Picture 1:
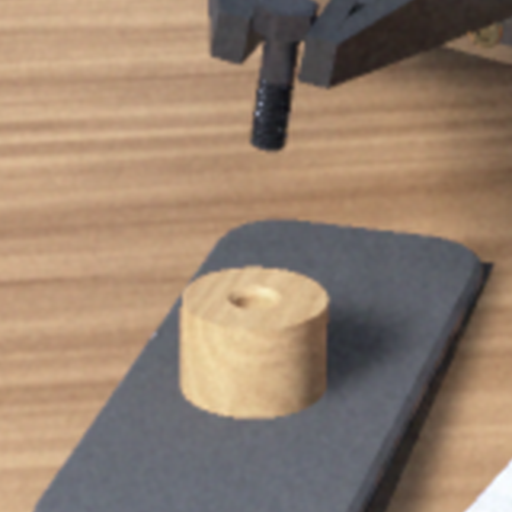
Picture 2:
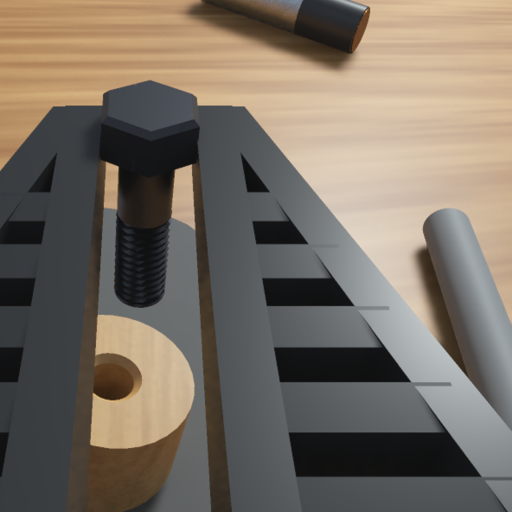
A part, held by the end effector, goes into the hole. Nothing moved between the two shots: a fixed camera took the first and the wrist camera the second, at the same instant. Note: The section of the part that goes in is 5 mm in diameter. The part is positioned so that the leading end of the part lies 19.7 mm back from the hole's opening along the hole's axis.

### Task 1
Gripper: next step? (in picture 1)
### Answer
Tilt the part's tail end 7 degrees left and 2 degrees to the far side, pivoting on its tip. Move the part 1.5 mm left and 5.6 mm to the near side. Then guide it straight in.
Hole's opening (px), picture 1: (254, 298)
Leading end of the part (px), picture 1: (267, 144)
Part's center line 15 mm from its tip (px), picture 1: (281, 41)
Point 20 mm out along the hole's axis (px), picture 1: (256, 158)
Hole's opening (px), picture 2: (111, 376)
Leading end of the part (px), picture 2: (139, 290)
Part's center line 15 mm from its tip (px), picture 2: (147, 163)
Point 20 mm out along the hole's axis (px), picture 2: (139, 248)
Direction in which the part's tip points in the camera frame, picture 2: [-0.05, 0.78, 0.62]
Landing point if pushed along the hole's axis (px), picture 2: (110, 417)
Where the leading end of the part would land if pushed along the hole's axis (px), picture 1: (265, 280)
